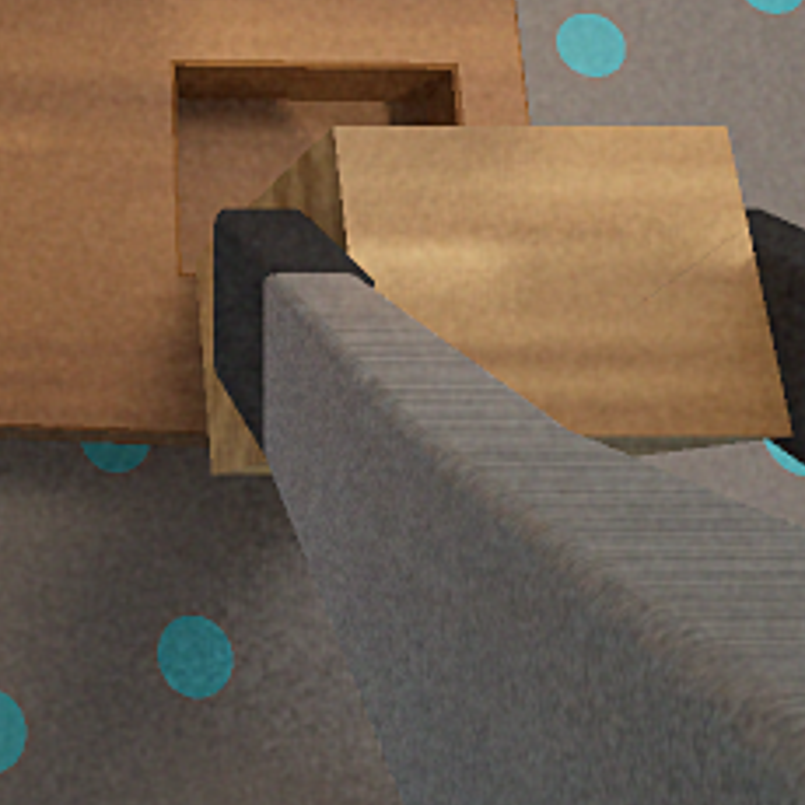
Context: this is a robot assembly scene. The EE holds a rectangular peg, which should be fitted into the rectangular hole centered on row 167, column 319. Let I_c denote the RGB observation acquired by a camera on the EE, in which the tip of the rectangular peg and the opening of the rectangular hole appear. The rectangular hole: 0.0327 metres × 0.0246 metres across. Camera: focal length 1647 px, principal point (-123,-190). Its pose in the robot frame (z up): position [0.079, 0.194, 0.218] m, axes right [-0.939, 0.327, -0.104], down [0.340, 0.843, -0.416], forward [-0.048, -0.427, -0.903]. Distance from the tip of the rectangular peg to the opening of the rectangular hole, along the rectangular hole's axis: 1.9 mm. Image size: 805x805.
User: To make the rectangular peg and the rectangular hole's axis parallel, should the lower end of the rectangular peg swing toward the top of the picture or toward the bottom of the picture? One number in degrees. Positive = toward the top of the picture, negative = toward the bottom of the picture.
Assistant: 0
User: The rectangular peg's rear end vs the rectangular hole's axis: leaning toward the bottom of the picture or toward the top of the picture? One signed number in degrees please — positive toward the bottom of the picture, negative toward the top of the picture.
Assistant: 0
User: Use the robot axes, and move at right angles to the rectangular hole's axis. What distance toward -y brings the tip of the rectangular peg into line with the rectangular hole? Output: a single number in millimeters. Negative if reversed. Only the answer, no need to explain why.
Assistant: 20.8
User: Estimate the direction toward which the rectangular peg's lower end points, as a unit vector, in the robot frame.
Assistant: [0.10, -0.04, -0.99]
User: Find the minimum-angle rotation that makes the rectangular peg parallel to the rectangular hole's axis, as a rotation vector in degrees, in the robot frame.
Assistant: [2, 6, 0]
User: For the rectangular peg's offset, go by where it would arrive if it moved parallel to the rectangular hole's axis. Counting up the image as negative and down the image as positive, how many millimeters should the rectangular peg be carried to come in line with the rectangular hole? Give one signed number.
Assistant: -22.1 mm
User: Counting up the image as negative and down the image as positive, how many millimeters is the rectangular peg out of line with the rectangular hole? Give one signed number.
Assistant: +22.1 mm
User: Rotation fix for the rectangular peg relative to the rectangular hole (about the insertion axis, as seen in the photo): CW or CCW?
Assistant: CW
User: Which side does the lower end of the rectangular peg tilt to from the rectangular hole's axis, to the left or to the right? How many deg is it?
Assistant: Left, 6°
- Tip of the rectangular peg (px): (343,362)
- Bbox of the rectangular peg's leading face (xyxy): [195, 256, 500, 474]
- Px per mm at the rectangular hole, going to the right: 8.7
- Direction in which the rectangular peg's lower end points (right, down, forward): [0.00, 0.41, 0.91]
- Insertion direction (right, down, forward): [0.10, 0.42, 0.90]
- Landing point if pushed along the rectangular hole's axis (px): (341,364)
